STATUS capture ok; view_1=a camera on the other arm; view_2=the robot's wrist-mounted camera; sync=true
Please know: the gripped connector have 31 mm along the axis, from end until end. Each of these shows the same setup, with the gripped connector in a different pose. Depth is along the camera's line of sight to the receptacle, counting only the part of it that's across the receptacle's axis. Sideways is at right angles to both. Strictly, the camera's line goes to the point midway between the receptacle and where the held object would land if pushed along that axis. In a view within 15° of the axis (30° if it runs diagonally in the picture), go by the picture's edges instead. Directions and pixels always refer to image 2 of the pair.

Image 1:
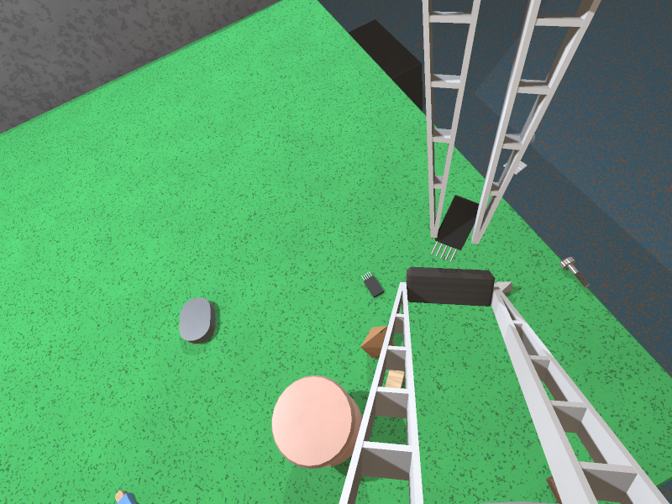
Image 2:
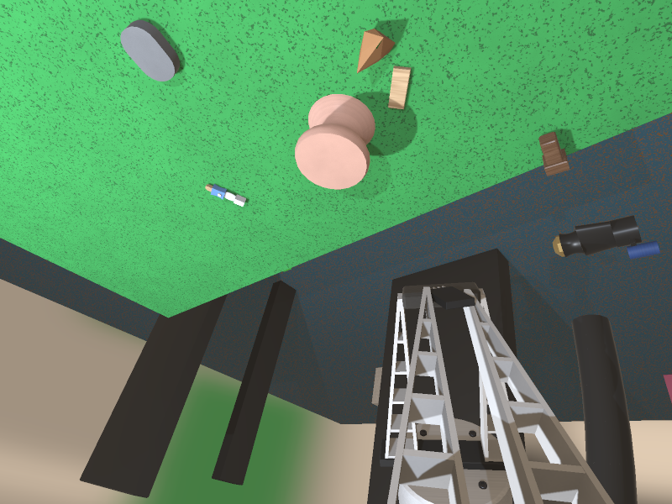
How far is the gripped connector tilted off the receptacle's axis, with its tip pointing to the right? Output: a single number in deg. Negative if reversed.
-19.4
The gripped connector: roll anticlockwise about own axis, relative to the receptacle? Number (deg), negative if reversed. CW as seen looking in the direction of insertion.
-1.0
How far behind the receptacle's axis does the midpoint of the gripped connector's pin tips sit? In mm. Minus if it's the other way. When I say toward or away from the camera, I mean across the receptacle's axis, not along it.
-9
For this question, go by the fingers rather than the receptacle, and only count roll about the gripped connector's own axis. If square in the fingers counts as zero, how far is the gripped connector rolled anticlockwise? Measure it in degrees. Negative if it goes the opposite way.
7.5
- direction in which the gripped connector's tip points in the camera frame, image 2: [-0.15, -0.14, 0.98]

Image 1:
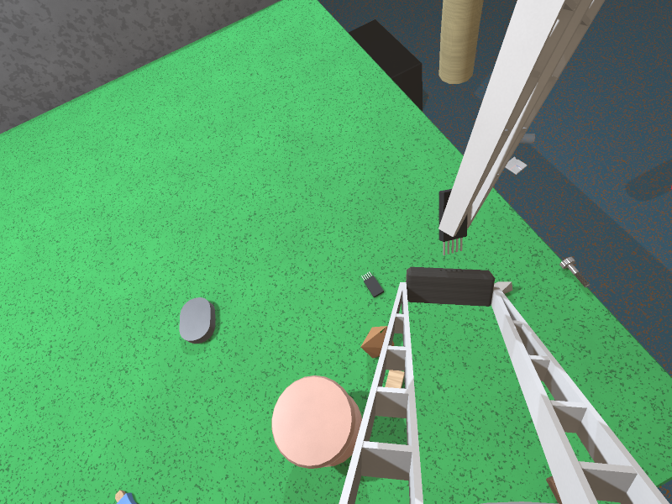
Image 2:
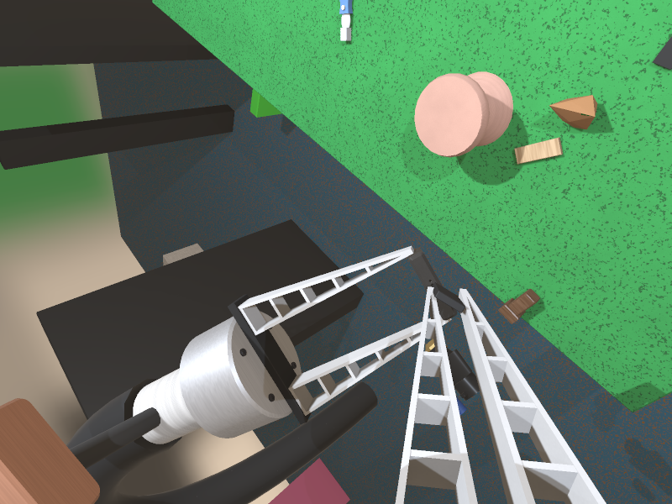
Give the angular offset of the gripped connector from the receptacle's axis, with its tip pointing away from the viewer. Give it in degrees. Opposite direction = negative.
4.9
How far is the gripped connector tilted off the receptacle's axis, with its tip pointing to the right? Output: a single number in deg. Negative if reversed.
0.8
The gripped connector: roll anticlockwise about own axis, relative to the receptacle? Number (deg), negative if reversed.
29.2
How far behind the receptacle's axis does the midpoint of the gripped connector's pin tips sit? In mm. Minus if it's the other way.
0
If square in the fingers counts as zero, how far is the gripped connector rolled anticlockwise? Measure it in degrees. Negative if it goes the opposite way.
-28.6
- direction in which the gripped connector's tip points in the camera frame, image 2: [0.17, -0.09, 0.98]

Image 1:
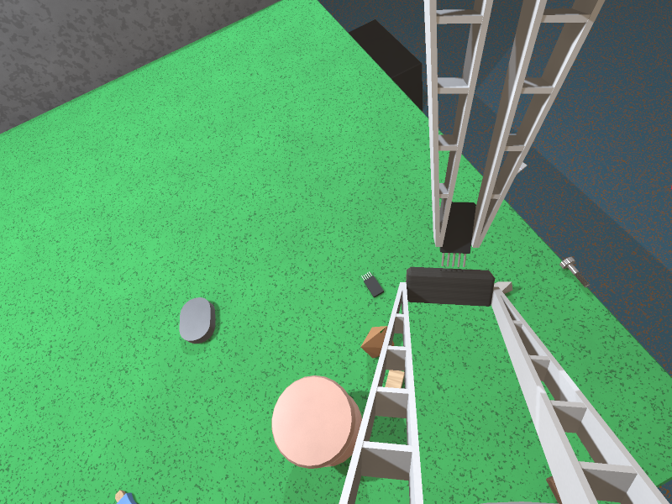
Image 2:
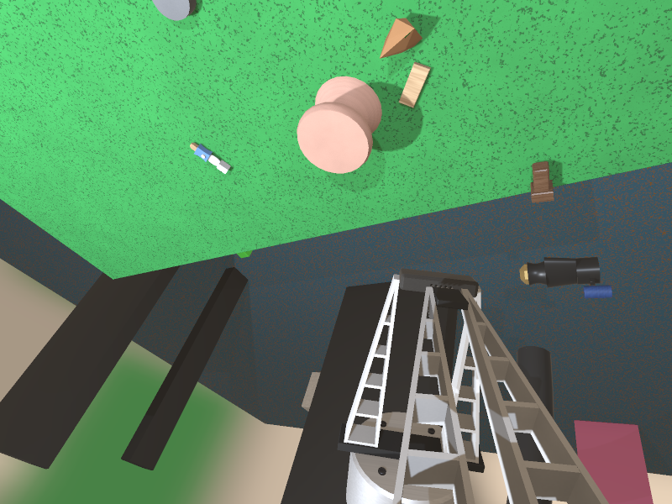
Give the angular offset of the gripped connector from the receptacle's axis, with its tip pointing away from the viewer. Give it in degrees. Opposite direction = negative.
0.0
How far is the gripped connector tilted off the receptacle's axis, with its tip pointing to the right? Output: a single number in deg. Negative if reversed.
0.0
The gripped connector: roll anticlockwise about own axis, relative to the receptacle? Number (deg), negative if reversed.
0.0
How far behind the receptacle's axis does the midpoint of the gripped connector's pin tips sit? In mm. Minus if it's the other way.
0
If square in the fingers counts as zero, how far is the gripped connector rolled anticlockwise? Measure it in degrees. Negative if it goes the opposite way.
-3.6
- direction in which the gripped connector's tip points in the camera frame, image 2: [0.11, -0.15, 0.98]
